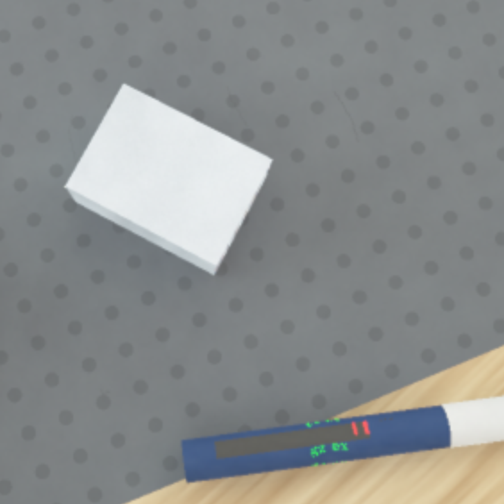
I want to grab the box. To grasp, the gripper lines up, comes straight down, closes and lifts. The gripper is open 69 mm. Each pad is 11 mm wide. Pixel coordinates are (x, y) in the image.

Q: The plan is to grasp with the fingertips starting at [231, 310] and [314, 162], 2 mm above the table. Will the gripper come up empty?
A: Yes.
